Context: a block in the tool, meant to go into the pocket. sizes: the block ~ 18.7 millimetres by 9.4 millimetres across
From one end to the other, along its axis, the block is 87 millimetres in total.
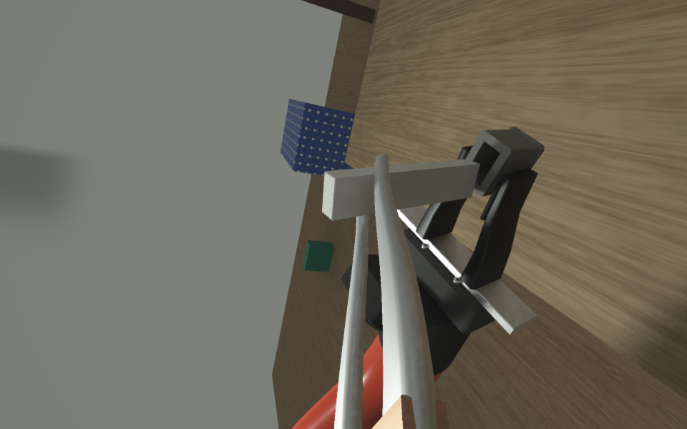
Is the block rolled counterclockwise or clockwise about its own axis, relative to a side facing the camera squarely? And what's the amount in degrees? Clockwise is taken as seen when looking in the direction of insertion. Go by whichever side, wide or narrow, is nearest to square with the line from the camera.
Clockwise, 24°
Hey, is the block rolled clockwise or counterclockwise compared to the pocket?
Counterclockwise
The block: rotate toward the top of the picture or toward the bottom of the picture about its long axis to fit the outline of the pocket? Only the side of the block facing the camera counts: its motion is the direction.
Down
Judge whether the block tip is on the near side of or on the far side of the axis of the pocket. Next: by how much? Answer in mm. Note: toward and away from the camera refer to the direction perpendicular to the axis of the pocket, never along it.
Far side, 5.7 mm
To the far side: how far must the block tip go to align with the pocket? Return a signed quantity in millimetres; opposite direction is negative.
-5.7
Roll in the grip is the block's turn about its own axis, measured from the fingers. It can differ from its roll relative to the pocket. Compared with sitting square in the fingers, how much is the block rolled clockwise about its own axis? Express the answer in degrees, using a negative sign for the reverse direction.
-19
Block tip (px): [469, 178]
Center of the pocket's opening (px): [481, 163]
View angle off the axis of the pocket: 38°
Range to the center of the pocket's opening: 19.8 cm
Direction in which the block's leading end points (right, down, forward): [0.86, -0.14, 0.49]
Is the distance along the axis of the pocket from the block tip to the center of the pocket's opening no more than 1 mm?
No
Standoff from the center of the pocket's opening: 4.0 mm
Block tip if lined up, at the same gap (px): [477, 164]
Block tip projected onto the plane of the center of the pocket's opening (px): [474, 177]
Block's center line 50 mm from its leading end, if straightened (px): [397, 187]
